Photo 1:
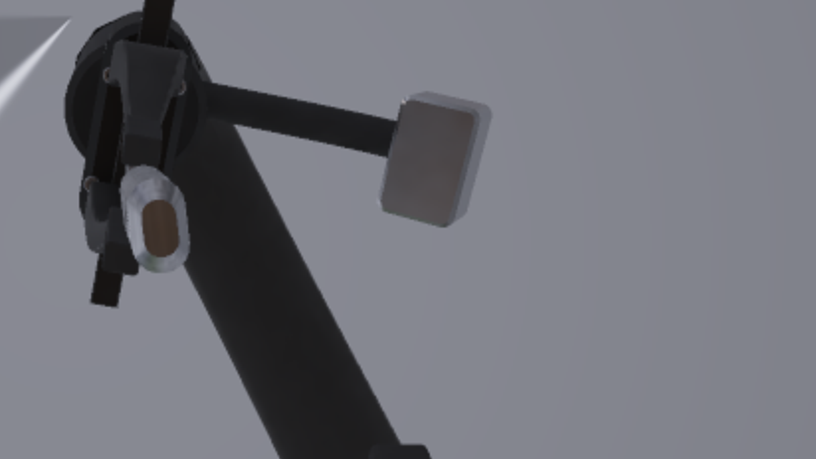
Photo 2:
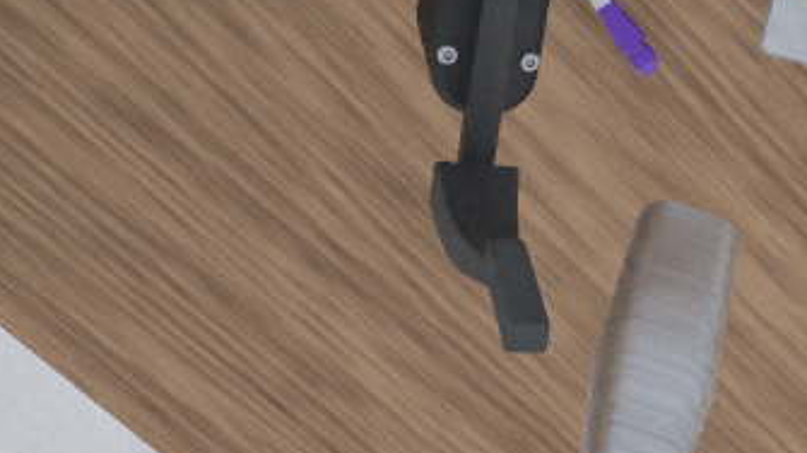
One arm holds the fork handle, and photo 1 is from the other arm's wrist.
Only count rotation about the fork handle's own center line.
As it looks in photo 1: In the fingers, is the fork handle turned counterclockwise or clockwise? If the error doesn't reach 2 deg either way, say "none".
counterclockwise
